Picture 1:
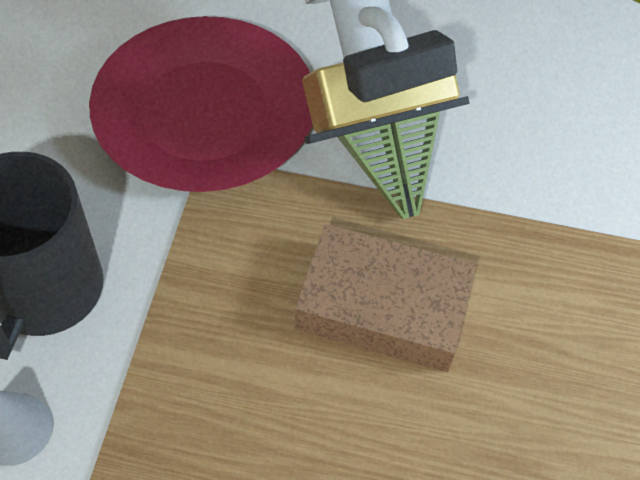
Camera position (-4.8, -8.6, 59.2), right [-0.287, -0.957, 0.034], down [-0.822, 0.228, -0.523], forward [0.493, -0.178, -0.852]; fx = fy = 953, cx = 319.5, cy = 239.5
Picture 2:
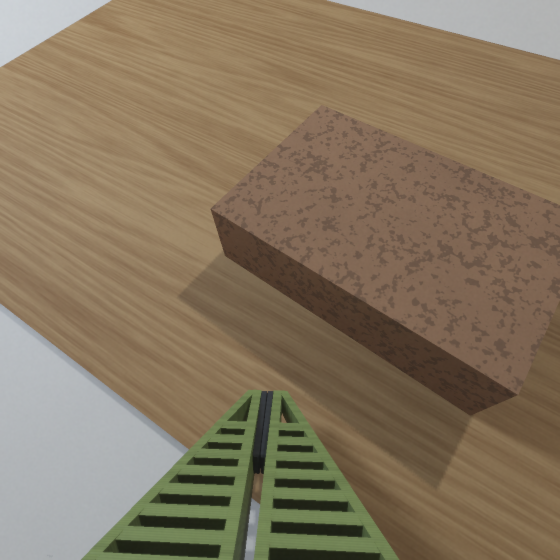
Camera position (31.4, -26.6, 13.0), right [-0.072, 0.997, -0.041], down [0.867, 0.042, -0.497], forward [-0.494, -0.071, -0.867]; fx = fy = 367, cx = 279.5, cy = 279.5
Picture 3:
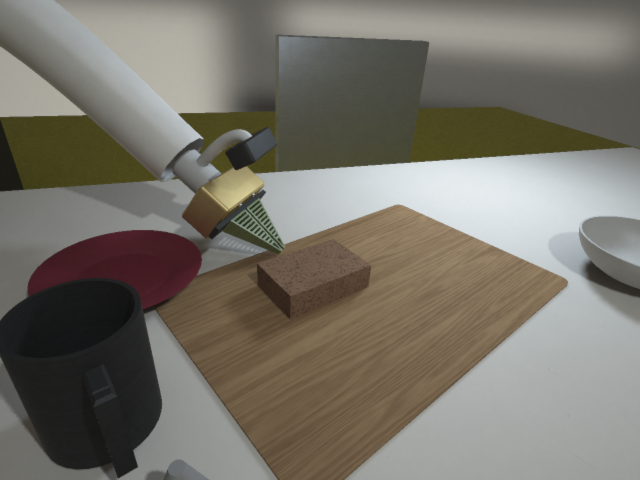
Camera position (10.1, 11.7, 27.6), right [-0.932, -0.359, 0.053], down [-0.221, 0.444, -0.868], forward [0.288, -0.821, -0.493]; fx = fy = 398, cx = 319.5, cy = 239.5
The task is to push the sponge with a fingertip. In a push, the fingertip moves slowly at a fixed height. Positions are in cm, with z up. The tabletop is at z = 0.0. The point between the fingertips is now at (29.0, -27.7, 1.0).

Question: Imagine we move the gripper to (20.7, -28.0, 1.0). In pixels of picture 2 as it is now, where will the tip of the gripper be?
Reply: (278, 200)

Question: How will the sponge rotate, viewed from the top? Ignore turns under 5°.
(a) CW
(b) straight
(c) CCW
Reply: a

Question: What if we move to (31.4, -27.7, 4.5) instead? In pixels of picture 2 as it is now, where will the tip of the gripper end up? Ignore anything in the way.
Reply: (245, 482)

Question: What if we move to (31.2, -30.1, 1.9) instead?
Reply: (169, 469)
